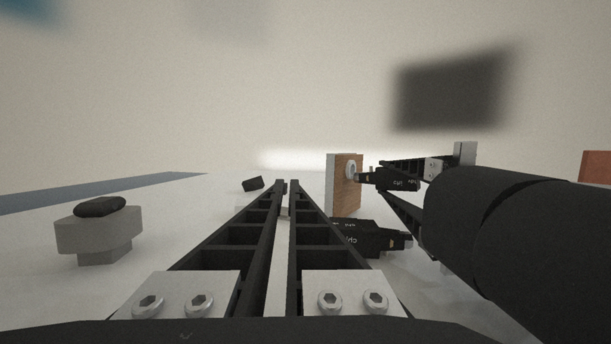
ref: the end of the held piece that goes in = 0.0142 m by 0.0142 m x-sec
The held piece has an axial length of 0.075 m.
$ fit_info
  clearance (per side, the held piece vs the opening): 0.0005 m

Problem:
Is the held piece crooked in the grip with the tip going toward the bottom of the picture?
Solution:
yes
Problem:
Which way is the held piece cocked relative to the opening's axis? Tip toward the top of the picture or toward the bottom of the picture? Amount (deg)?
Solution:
6° down
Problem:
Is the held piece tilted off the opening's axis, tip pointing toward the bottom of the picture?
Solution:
yes
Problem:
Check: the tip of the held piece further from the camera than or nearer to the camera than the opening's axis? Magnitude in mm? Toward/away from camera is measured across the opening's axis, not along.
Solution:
Can't tell exactly from this view: probably between 5.0 mm nearer and 9.0 mm further. I'd look again from closer, or from another side.
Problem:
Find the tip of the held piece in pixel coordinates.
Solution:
[355, 177]
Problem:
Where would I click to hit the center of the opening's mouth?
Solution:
[352, 169]
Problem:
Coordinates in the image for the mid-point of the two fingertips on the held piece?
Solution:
[380, 176]
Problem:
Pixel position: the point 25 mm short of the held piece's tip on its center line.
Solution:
[374, 177]
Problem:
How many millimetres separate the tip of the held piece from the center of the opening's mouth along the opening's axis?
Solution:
2.8 mm
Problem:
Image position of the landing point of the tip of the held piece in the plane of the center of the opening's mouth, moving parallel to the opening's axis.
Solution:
[353, 177]
